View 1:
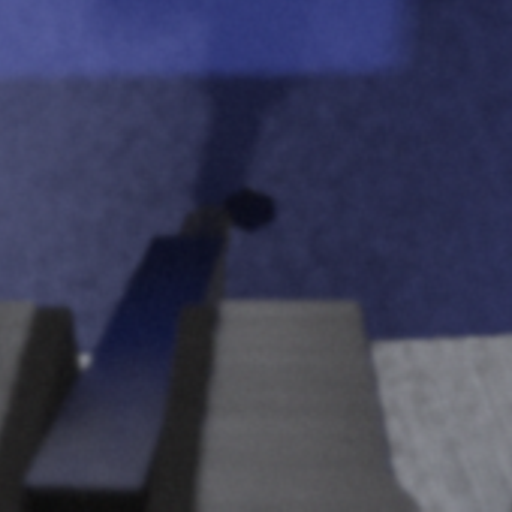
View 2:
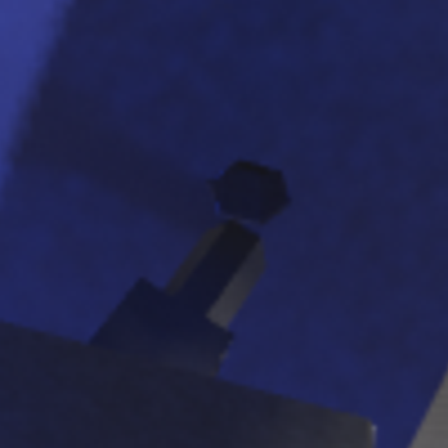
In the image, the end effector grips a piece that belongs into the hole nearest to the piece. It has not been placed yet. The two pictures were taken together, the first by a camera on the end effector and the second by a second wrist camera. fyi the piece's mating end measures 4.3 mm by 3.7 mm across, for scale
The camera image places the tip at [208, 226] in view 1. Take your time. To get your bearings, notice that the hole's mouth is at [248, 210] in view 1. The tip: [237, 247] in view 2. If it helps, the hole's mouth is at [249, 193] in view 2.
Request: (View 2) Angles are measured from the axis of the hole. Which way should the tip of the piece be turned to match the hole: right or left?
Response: Left

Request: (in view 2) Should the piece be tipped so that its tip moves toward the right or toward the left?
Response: Its tip should move toward the left.

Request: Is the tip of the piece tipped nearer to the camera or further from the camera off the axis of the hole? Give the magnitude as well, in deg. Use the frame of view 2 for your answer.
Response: 1° further

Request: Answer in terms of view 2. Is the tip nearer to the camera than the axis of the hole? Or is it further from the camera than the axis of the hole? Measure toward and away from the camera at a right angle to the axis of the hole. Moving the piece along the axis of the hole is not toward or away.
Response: Further
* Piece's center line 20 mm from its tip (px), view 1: [157, 356]
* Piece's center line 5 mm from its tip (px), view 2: [200, 299]
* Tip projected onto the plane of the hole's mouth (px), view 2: [239, 233]
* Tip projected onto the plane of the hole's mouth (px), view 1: [210, 215]
